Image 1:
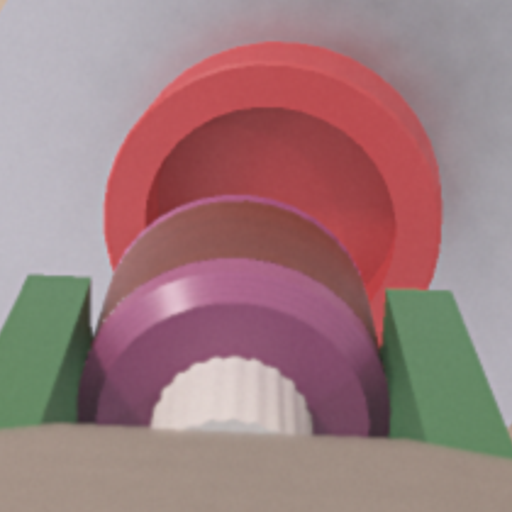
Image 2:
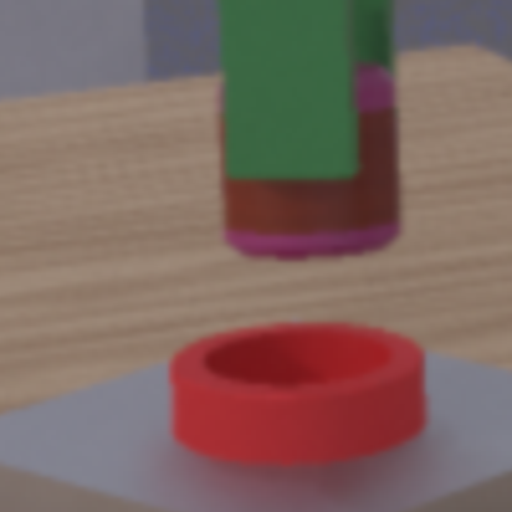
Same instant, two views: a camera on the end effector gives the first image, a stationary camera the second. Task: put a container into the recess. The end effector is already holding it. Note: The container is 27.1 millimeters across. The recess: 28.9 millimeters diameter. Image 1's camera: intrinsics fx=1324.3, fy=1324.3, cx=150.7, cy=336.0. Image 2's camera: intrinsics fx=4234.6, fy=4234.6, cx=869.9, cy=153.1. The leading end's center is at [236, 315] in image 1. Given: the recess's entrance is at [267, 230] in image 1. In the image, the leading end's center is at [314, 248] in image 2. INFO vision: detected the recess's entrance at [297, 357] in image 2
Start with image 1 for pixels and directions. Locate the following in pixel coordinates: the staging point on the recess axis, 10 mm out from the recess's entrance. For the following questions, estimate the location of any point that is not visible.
[257, 261]

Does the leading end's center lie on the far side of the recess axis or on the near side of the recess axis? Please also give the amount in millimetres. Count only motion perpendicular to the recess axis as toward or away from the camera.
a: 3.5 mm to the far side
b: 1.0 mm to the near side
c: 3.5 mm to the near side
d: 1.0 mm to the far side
a

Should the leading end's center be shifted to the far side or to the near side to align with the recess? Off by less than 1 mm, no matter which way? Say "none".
Near side

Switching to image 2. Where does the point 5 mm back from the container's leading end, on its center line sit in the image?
[312, 216]

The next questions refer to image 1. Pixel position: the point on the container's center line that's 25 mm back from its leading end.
[232, 418]

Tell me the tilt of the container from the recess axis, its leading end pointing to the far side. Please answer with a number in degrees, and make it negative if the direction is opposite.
+4.0

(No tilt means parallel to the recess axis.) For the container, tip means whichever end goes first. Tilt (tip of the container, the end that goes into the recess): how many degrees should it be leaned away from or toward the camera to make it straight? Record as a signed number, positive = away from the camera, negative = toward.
-4.0°

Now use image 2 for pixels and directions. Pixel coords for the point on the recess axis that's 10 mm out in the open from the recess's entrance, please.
[295, 294]

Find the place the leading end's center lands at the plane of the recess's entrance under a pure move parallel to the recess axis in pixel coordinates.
[317, 359]

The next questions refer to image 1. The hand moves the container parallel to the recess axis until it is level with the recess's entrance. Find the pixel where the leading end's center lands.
[257, 257]

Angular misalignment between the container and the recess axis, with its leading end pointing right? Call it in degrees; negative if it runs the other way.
-6.1

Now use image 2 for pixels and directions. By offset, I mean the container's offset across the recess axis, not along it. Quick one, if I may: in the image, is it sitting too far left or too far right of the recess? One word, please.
right
